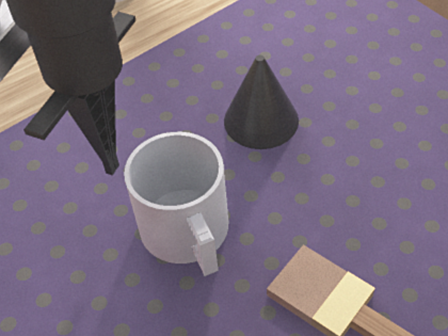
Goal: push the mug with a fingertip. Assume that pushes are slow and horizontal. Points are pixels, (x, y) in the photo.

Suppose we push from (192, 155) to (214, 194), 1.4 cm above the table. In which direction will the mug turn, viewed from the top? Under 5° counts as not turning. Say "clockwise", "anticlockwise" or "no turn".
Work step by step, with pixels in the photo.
In the photo, it goes mostly down.
The center of mass is at (182, 208). Projected to the push's height, it's at (185, 221).
The push's line passes right of the center of mass.
Pushing down, right of the center of mass, turns it clockwise.
Answer: clockwise
